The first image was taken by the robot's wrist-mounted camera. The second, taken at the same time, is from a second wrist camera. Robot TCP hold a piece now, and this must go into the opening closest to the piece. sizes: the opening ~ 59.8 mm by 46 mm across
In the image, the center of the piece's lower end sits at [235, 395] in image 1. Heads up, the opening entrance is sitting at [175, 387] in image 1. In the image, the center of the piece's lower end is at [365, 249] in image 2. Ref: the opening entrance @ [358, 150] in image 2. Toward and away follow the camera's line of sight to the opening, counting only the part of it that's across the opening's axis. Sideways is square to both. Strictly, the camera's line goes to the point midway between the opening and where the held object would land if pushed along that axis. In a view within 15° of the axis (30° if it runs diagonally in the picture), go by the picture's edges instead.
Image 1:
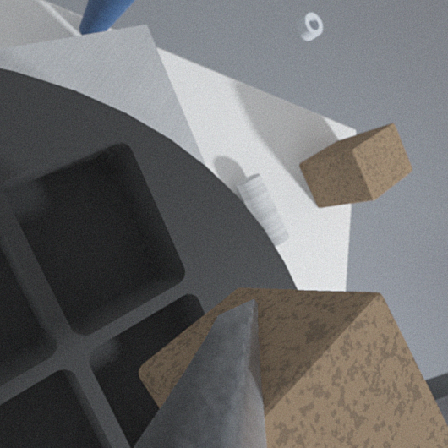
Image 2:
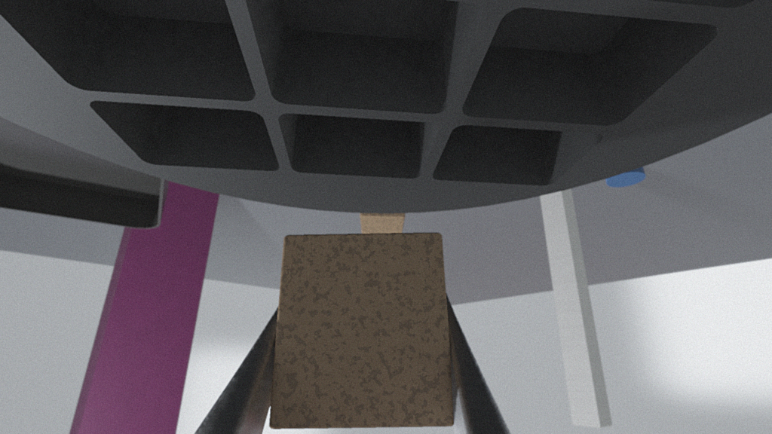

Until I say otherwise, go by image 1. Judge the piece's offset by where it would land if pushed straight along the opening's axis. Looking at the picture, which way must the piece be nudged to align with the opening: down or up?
Down
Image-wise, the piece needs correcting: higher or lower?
Lower
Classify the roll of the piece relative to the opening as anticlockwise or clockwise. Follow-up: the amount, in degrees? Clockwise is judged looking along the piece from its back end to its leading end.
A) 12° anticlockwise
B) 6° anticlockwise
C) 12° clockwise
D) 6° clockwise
B
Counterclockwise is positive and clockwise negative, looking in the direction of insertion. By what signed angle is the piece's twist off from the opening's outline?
+6°
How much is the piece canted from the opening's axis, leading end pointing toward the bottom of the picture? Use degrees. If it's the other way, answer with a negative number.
1
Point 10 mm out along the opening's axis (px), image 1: [186, 393]
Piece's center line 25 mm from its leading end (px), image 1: [282, 415]
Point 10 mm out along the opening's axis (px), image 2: [357, 171]
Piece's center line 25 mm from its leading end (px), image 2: [365, 314]
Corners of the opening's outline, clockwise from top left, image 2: [276, 112], [441, 123], [419, 179], [292, 172]
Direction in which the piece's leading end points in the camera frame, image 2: [-0.02, -0.94, 0.35]
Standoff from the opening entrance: 41.3 mm
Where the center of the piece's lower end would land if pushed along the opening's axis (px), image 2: [368, 156]
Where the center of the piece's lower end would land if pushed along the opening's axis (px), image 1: [181, 369]
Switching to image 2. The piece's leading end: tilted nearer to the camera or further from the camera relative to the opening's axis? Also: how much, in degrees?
0°
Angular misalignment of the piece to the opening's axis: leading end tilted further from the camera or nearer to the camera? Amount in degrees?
0°
